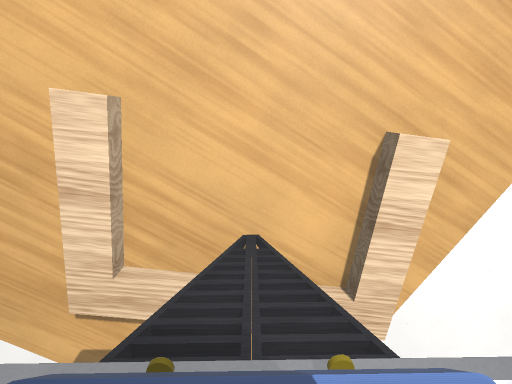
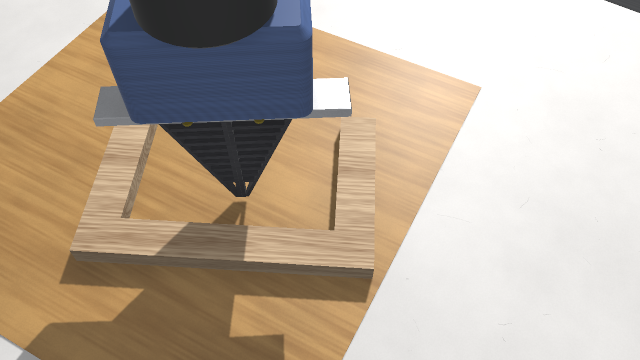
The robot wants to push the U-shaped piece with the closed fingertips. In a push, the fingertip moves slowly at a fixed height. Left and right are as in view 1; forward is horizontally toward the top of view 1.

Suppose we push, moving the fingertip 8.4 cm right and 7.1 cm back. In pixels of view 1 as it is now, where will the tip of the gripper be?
(392, 345)

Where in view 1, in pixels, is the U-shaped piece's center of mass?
(240, 256)

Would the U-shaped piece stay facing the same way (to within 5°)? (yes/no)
no
